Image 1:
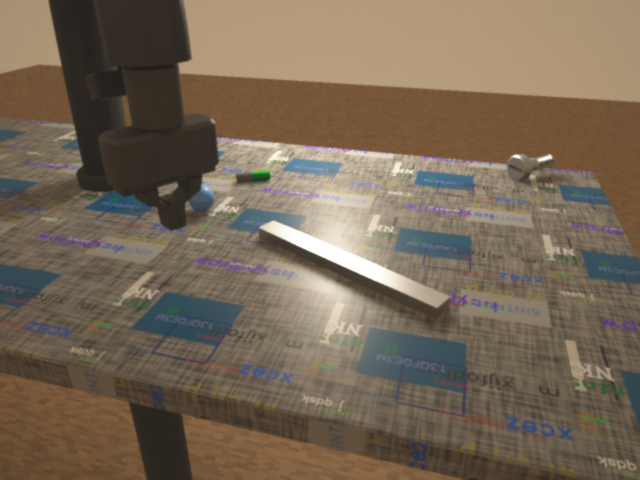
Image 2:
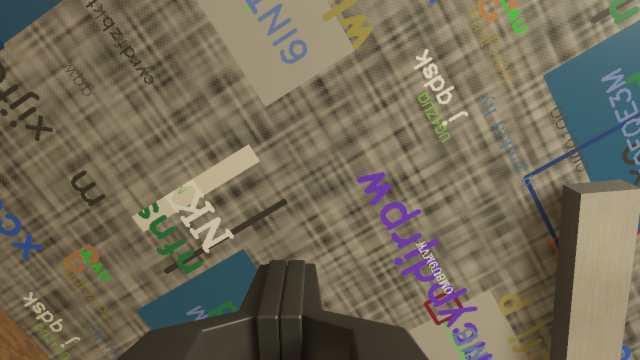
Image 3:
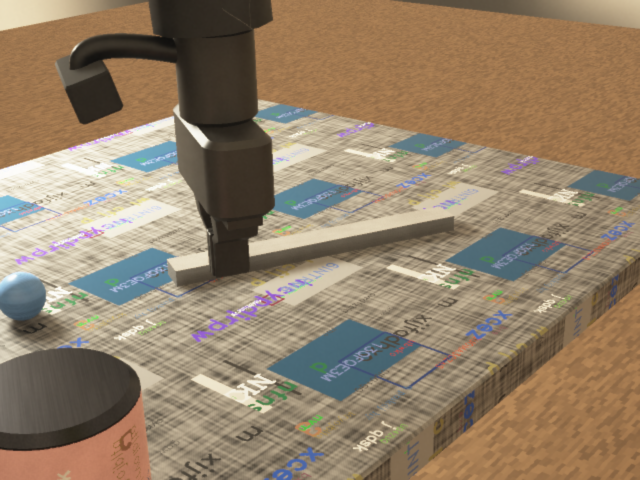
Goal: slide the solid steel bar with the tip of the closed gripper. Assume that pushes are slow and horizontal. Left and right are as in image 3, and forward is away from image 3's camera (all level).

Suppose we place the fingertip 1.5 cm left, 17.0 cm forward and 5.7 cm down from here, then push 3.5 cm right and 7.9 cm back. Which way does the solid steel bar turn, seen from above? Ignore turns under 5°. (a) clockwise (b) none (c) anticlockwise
c
